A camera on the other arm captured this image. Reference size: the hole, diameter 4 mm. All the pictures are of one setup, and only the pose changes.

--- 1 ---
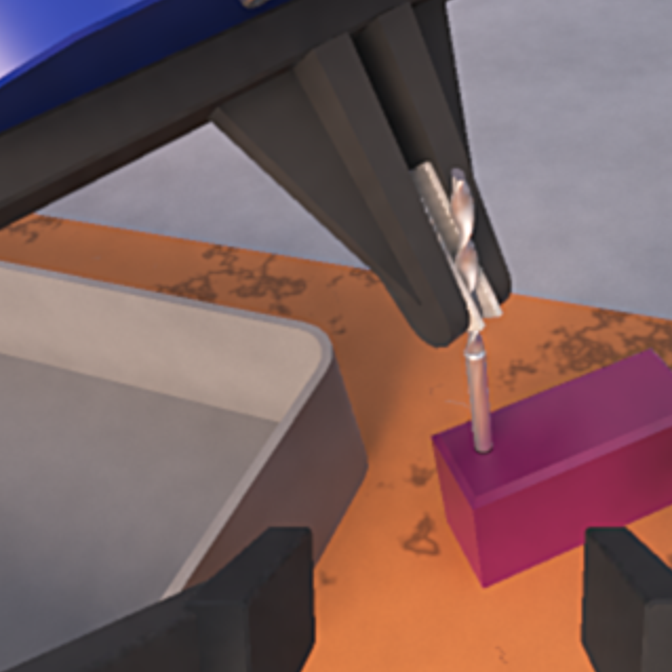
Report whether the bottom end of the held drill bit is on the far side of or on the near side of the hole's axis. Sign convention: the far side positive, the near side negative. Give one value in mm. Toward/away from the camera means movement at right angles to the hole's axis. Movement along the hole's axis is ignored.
0.0
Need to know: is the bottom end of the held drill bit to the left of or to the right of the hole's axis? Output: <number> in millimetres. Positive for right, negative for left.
0.0
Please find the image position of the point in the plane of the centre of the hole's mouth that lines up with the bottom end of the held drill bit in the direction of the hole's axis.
(483, 446)
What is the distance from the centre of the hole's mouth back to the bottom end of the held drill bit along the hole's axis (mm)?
0.2 mm

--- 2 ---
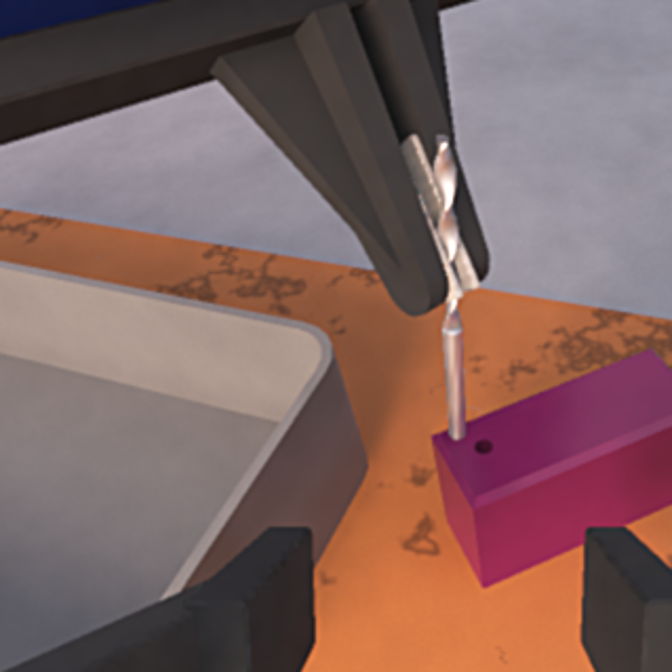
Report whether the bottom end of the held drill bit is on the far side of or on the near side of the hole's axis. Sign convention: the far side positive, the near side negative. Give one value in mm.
3.9
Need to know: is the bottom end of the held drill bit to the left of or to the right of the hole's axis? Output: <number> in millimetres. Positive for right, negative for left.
-5.2
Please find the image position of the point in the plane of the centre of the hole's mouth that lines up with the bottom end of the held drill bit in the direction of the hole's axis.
(458, 435)
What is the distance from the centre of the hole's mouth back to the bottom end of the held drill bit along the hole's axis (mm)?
0.3 mm

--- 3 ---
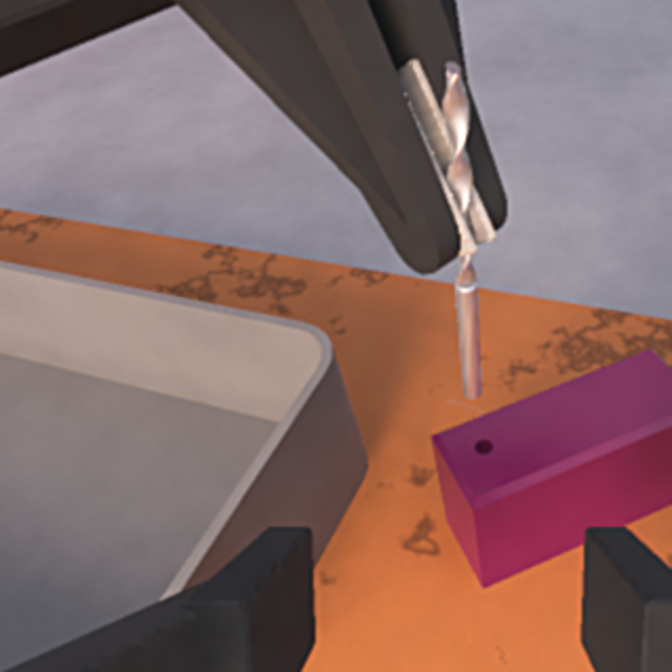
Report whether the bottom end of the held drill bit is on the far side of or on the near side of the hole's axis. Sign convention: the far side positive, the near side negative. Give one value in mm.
2.7
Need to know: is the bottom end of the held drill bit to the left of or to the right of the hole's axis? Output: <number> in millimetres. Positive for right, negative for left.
-1.2
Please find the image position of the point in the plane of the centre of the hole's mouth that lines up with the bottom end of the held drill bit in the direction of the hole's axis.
(477, 437)
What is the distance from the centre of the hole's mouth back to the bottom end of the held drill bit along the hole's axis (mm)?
13.3 mm

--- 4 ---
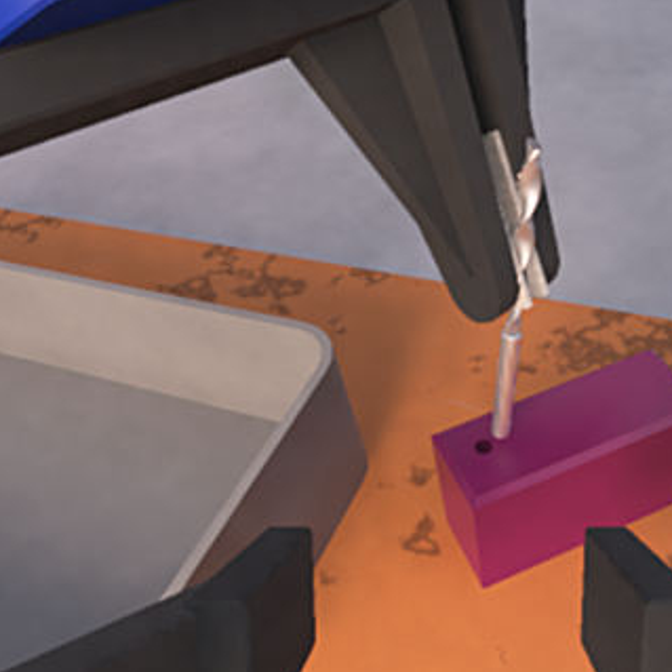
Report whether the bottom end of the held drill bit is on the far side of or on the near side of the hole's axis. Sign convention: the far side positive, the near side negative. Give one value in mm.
1.2
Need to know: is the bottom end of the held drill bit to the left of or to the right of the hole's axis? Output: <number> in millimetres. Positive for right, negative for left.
3.6
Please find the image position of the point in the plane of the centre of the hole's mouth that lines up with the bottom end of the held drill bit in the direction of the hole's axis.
(500, 441)
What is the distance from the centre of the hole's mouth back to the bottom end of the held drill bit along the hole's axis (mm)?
2.7 mm
